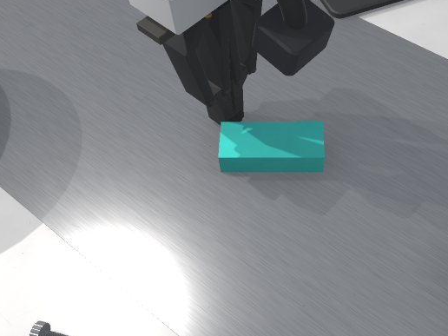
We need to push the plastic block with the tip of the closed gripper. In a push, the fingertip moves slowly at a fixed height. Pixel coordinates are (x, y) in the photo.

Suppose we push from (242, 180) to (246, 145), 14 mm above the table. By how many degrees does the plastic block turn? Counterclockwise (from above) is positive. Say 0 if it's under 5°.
-34

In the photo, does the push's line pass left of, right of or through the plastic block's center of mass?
Left of it

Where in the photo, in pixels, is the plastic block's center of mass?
(271, 147)

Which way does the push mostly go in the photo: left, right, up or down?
up
